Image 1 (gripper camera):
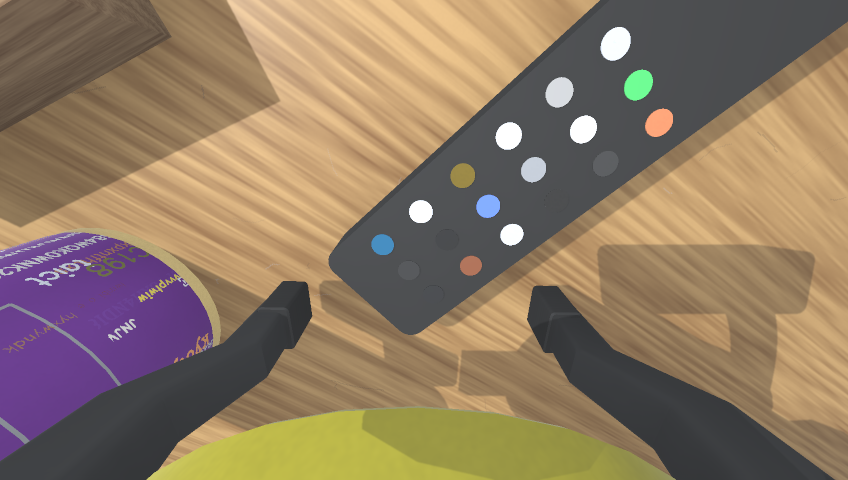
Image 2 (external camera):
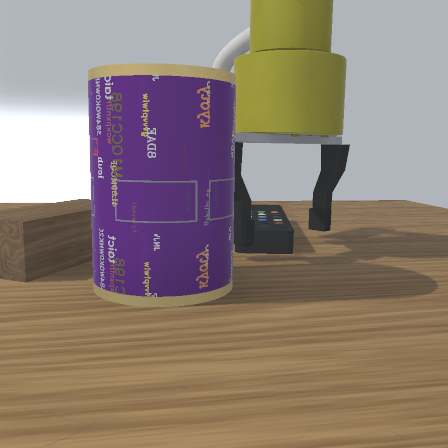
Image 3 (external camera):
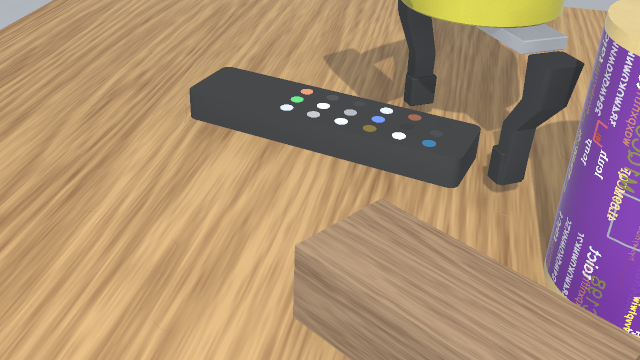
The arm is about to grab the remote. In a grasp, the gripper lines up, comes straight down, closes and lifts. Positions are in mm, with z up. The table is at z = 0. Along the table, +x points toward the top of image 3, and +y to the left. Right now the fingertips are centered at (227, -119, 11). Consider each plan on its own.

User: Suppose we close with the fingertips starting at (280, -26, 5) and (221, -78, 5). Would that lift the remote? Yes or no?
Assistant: No

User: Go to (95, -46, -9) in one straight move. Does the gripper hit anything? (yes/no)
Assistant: yes

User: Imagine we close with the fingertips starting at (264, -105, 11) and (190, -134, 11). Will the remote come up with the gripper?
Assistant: No

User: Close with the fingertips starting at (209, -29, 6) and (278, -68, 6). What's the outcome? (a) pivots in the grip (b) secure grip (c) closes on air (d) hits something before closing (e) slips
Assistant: b

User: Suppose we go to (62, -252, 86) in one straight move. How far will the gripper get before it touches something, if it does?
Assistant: About 16 mm

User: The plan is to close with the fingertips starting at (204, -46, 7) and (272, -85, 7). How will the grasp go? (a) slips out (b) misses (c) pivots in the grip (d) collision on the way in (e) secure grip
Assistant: e

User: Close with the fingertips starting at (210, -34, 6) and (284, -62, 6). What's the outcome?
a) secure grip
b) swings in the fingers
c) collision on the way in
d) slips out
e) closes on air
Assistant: a

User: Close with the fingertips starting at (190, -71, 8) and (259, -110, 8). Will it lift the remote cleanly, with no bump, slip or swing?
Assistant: Yes

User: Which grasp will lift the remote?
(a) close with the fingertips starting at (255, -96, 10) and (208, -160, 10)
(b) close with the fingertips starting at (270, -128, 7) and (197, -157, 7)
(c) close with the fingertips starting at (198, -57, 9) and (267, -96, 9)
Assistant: (c)

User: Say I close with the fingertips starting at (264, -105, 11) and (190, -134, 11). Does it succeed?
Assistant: No

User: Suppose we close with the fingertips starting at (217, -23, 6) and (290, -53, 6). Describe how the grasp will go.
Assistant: It's held firmly, and lifts cleanly.
